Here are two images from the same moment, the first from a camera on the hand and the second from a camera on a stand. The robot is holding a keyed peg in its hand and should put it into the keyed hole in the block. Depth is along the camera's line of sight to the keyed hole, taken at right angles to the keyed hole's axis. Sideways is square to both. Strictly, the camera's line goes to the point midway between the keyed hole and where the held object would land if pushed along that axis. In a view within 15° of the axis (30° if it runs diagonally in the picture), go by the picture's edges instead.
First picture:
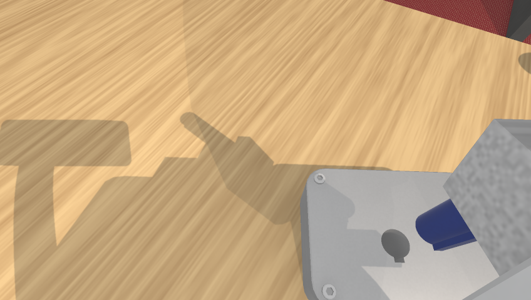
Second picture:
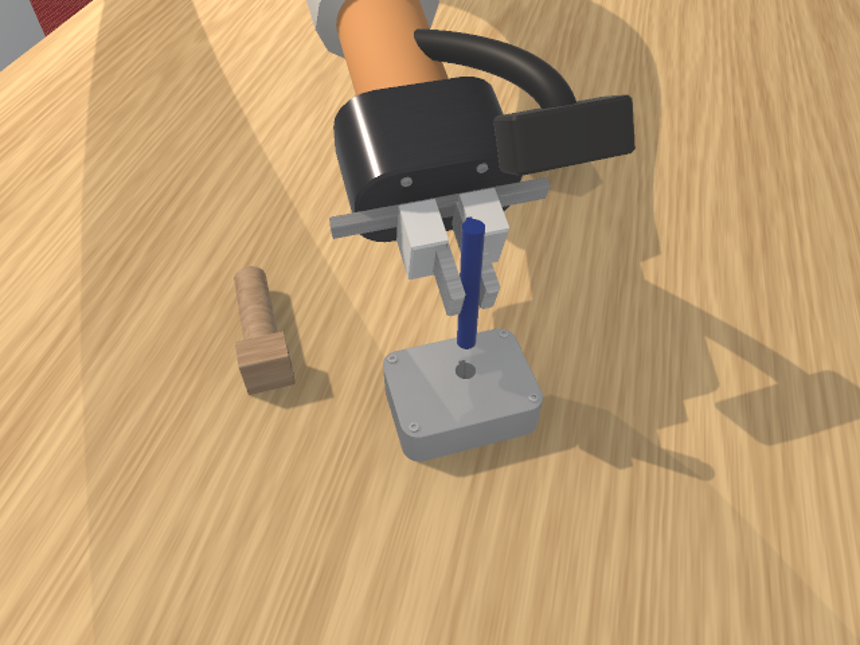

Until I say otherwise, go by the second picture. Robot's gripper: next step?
It's lined up and straight, so push it straight in.
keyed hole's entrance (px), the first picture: [395, 243]
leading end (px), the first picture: [431, 228]
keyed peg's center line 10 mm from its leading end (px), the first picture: [453, 219]
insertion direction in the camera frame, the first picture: [0.00, 0.52, 0.85]
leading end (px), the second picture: [466, 341]
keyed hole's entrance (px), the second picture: [465, 370]
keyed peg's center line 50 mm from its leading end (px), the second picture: [471, 265]
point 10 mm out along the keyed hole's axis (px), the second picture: [466, 358]
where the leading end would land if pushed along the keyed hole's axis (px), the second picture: [464, 370]
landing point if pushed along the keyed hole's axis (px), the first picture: [396, 243]
